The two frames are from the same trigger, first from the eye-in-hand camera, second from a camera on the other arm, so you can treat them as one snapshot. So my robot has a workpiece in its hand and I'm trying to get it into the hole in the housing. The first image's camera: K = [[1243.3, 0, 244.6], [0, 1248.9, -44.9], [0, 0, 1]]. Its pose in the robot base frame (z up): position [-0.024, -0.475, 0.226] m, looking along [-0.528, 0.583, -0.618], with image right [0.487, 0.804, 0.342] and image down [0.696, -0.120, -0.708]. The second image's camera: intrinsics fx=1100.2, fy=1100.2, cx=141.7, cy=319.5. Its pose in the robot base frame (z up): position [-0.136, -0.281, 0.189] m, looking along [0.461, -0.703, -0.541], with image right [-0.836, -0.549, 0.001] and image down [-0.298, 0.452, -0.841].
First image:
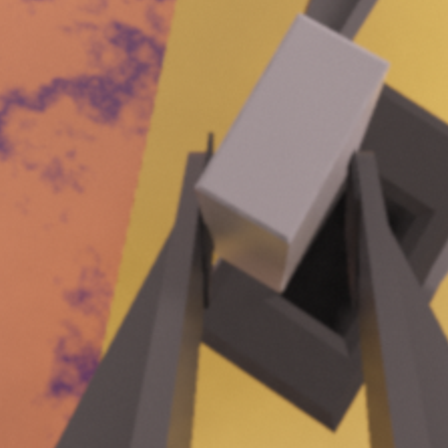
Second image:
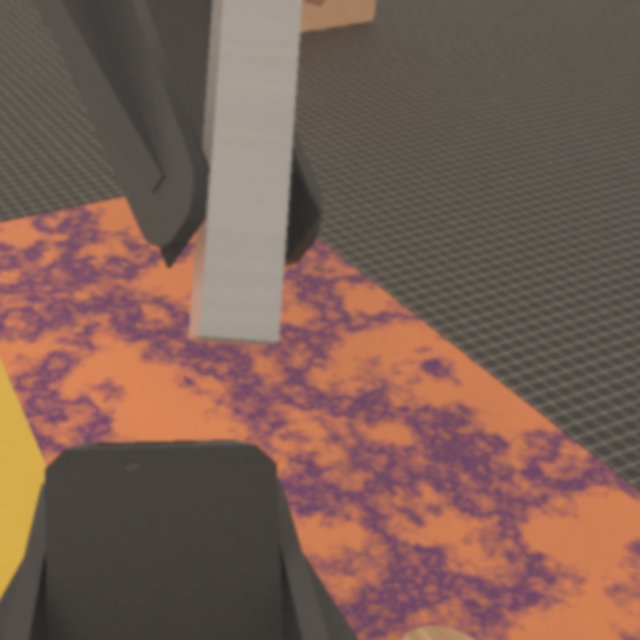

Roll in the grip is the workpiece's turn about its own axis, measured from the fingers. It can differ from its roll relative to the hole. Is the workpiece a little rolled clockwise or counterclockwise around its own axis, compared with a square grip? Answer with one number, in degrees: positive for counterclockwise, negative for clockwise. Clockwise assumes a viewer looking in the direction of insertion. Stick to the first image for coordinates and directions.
-30
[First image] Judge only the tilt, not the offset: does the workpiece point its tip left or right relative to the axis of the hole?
Right
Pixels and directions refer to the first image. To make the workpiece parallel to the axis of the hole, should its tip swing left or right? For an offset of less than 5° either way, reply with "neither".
neither
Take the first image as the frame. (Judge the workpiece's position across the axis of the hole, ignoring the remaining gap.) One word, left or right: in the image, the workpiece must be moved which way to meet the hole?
right
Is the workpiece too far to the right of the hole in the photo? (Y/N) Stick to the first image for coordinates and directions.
N
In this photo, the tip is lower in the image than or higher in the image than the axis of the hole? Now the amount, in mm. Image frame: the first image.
6 mm higher
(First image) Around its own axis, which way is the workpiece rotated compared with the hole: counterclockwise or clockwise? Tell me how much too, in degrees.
3° counterclockwise
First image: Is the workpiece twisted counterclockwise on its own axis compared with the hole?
Yes
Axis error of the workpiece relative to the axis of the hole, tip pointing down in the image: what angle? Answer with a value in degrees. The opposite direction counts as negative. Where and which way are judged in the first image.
6
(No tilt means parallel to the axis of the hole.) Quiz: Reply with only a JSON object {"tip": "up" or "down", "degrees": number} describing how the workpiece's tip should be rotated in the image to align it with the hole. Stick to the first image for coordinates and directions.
{"tip": "up", "degrees": 6}
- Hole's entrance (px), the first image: x=350, y=255
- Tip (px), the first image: x=284, y=207
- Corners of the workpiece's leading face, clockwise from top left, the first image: x=287, y=125, x=352, y=162, x=280, y=293, x=213, y=253
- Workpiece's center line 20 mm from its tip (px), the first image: x=287, y=179
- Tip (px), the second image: x=230, y=342
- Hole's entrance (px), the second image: x=145, y=443
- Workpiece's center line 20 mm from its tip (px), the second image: x=241, y=186
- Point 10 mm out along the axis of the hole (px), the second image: x=143, y=364
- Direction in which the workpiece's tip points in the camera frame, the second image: [-0.07, 1.00, -0.04]
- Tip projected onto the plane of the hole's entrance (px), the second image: x=233, y=441
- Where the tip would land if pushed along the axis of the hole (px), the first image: x=277, y=212
